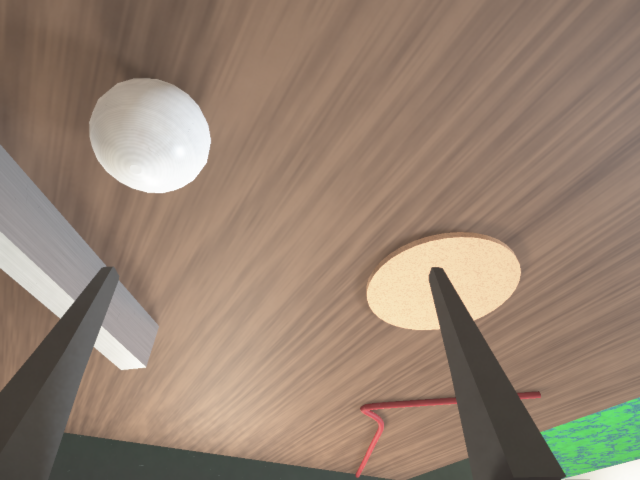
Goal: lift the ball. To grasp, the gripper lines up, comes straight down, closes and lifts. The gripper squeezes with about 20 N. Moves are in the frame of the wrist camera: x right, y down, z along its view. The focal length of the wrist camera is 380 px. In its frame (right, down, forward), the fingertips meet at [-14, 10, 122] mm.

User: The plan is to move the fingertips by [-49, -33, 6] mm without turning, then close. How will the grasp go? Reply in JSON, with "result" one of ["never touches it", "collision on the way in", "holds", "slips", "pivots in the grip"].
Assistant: {"result": "never touches it"}

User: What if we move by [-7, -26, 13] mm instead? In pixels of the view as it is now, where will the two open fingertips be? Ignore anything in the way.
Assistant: [116, 195] and [401, 197]

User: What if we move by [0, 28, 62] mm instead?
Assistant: [186, 319] and [393, 318]

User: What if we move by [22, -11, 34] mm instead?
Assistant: [215, 237] and [458, 238]

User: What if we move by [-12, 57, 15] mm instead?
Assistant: [106, 426] and [385, 423]

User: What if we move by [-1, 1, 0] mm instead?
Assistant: [114, 275] and [428, 275]

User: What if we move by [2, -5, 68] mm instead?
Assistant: [193, 249] and [394, 249]
